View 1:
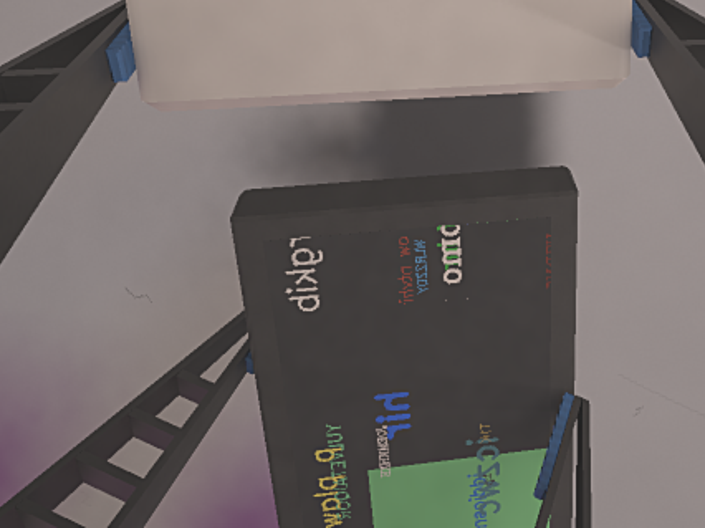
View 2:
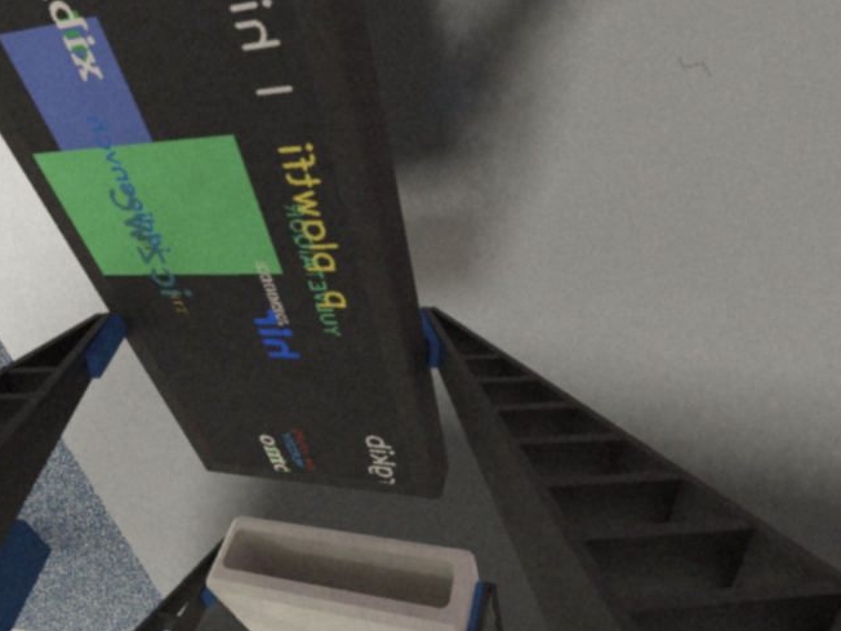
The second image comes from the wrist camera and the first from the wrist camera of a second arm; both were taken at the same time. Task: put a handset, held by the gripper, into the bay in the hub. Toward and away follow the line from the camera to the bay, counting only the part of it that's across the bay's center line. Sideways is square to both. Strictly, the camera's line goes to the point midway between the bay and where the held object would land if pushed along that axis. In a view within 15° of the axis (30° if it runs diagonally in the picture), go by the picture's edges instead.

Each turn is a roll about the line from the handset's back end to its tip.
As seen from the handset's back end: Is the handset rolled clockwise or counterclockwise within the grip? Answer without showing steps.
Clockwise
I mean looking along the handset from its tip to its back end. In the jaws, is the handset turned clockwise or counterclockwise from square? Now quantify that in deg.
Counterclockwise, 23°
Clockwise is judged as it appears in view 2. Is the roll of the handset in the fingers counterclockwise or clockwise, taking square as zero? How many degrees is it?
Clockwise, 23°
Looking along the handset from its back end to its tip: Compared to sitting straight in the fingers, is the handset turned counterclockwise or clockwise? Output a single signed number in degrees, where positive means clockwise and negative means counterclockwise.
23
